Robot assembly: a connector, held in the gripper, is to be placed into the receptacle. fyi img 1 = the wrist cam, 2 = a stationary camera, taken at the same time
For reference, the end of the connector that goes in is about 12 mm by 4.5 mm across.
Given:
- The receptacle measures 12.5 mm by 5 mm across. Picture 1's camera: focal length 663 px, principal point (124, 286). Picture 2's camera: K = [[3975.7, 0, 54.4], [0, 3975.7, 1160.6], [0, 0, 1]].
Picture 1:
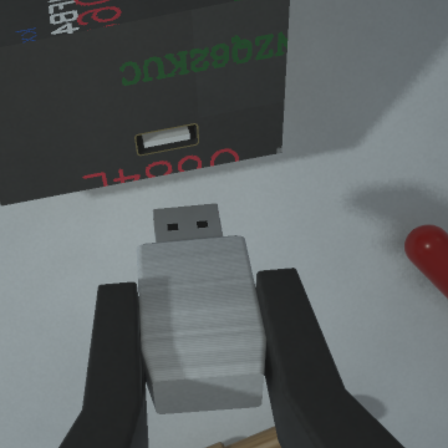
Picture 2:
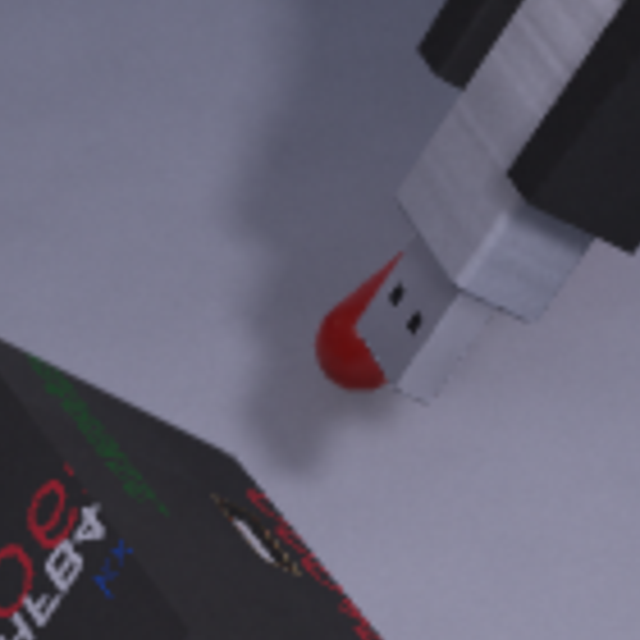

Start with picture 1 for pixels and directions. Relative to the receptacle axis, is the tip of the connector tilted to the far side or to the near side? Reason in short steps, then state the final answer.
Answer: Tip at (185, 214)
30 mm back along its center line: (201, 339)
If it were straight, that would be at (219, 344)
The difference has a component of 8.4 px to the near side
At about 3.59 px/mm, that's 8.4 / 3.59 = 2.3 mm
Its tail end leans asin(2.3 / 30) = 4° that way, so its tip points to the far side
Answer: Far side

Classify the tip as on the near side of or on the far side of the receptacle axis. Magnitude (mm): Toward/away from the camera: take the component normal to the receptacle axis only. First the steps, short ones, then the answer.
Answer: Picture 1: tip at (185, 214), receptacle at (167, 139)
Picture 2: tip at (390, 366), receptacle at (255, 534)
Let g be the gap along the axis, d the offset away from picture 1's camera, and s the offset to the right in picture 1
s ≈ -0.3 mm
In picture 1 it looks 14.1 mm out along the axis: 0.62 g + 0.78 d = 14.1
In picture 2 it looks 20.2 mm out along the axis: 0.98 g + 0.14 d + 0.16 s = 20.2
Solving: g = 20.4 mm, d = 1.9 mm
Answer: Far side, 1.9 mm

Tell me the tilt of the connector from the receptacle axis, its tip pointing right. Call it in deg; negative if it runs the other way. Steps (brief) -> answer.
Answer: Tip at (185, 214)
30 mm back along its center line: (201, 339)
If it were straight, that would be at (219, 344)
The difference has a component of 16.2 px left
At about 6.4 px/mm, that's 16.2 / 6.4 = 2.5 mm
Its tail end leans asin(2.5 / 30) = 5° that way, so its tip points right
Answer: +5
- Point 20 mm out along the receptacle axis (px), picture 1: (184, 205)
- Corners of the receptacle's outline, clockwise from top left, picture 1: (135, 135), (196, 124), (197, 143), (138, 155)
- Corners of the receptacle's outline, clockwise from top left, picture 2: (212, 495), (250, 513), (300, 575), (261, 556)
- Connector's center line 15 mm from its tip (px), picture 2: (480, 235)
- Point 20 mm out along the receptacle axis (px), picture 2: (373, 362)
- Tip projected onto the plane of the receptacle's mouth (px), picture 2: (270, 542)
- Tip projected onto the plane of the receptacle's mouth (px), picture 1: (167, 147)

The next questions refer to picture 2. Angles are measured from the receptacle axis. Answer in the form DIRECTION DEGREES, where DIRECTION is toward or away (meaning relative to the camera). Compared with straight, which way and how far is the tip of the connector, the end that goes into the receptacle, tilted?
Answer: away 7

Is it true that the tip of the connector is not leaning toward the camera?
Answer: Yes

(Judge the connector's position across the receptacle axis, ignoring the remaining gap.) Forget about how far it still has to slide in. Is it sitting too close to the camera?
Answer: No
